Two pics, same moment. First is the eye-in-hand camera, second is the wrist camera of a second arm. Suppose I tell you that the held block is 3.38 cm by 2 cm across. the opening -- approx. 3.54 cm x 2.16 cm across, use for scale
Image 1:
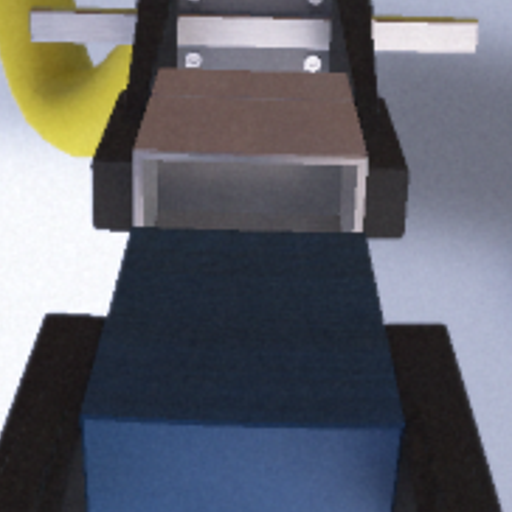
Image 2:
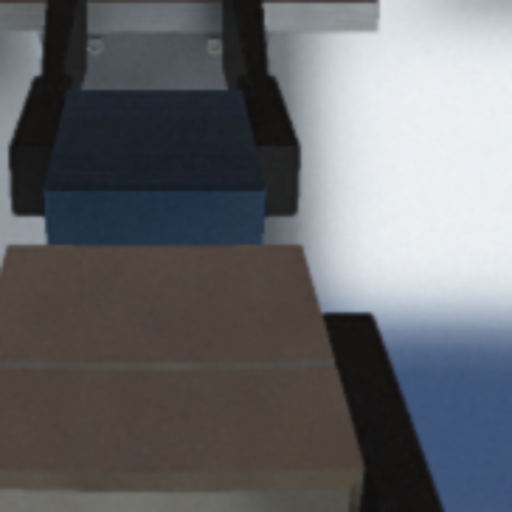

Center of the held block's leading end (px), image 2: [154, 247]
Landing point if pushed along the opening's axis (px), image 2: [154, 326]
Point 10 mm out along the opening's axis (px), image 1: [247, 248]
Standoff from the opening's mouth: 24.1 mm
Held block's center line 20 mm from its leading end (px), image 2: [154, 196]
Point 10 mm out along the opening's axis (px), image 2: [154, 290]
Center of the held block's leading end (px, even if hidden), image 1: [246, 289]
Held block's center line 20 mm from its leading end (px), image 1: [244, 360]
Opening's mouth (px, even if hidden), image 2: [154, 326]
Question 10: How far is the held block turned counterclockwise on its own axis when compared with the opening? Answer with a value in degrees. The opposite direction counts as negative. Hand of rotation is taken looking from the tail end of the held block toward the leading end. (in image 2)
0
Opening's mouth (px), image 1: [248, 222]
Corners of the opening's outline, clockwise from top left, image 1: [142, 159], [358, 165], [350, 281], [143, 275]
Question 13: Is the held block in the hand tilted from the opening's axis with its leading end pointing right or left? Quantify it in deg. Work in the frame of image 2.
0 degrees
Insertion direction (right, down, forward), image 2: [0.00, 0.25, -0.97]
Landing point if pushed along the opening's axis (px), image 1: [248, 222]
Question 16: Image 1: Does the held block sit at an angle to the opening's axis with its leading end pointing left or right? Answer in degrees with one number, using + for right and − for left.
0
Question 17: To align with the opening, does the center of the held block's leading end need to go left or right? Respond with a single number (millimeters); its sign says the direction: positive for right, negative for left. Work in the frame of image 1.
0.0
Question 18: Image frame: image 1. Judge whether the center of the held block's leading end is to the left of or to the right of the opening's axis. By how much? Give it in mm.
0.0 mm
